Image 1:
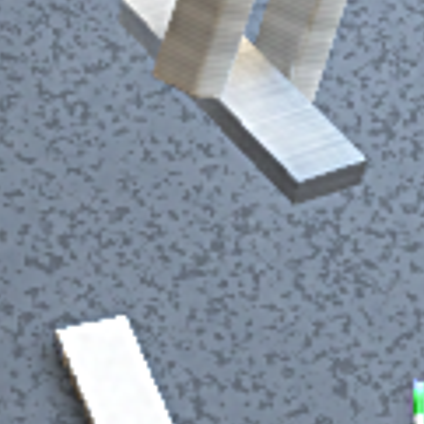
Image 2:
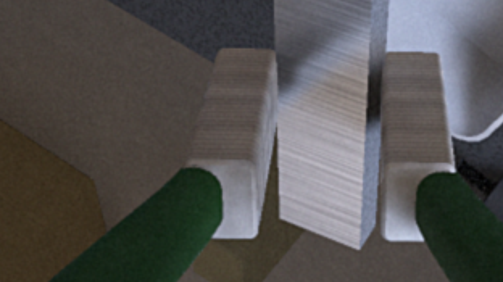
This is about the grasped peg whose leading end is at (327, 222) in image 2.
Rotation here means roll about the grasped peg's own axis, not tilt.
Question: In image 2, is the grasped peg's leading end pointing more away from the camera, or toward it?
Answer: Away
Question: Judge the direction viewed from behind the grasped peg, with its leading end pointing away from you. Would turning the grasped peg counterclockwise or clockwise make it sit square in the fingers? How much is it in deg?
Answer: 25 deg counterclockwise
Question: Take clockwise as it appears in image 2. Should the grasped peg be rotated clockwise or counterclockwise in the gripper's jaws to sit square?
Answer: Counterclockwise
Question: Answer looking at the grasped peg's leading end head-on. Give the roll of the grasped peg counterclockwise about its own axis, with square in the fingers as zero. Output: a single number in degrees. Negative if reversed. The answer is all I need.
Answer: 25
